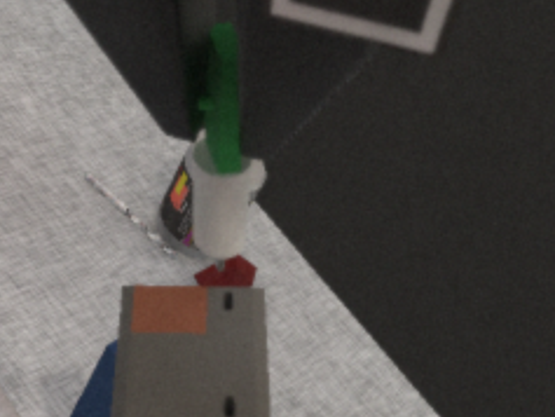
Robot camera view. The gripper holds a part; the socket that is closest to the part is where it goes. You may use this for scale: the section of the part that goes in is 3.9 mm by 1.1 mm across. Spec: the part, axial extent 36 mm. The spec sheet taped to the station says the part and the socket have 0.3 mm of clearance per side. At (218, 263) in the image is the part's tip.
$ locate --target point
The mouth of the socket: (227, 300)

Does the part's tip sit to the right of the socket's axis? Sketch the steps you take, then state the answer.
Tip at (218, 263), socket at (227, 300)
Gap along the axis ≈ 3.2 mm
Pushed straight in, it lands at (217, 278)
Its miss has a component of 11.7 px left
Scale that way ≈ 5.74 px/mm
Offset = 11.7 / 5.74 = 2.0 mm
=> No

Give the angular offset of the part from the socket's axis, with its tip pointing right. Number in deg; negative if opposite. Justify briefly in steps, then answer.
Tip at (218, 263)
30 mm back along its center line: (224, 89)
If it were straight, that would be at (228, 88)
The difference has a component of 3.5 px left
At about 7.29 px/mm, that's 3.5 / 7.29 = 0.5 mm
Its tail end leans asin(0.5 / 30) = 1° that way, so its tip points right
=> 1

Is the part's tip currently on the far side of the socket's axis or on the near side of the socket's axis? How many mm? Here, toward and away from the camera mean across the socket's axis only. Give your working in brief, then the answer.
Tip at (218, 263), socket at (227, 300)
Gap along the axis ≈ 3.2 mm
Pushed straight in, it lands at (217, 278)
Its miss has a component of 22.0 px to the far side
Scale that way ≈ 4.04 px/mm
Offset = 22.0 / 4.04 = 5.4 mm
=> 5.4 mm to the far side

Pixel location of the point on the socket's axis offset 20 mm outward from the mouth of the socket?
(235, 198)
